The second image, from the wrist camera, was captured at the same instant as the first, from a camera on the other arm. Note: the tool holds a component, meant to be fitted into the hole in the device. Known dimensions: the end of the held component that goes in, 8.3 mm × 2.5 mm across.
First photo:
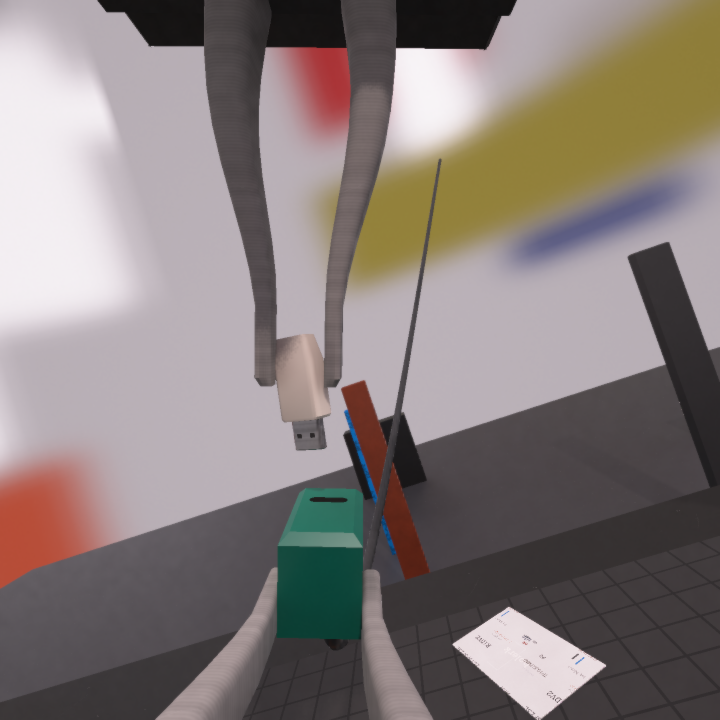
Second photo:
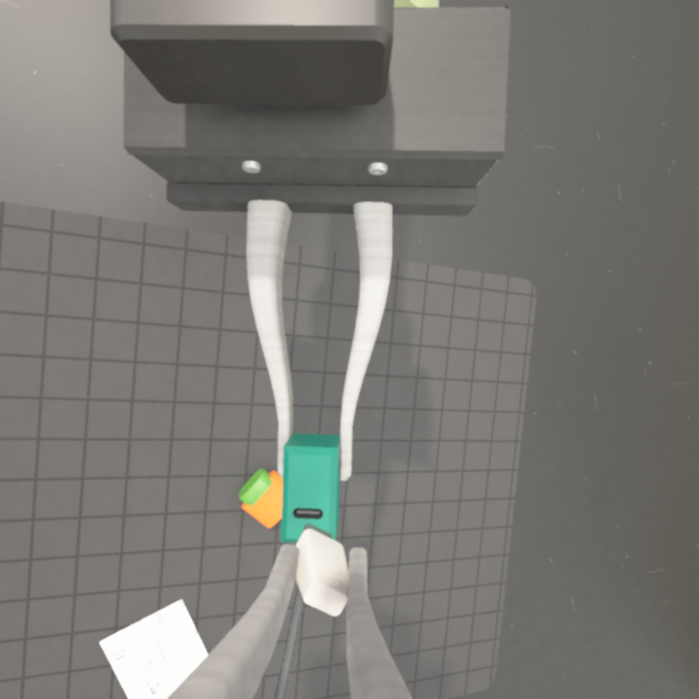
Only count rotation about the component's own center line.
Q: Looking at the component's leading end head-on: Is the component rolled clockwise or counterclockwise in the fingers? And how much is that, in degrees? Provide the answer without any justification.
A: 29 degrees counterclockwise

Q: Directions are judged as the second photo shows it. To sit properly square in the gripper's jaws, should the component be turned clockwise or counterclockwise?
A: Counterclockwise

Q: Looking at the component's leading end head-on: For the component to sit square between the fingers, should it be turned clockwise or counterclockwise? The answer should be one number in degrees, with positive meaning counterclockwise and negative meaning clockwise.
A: -29
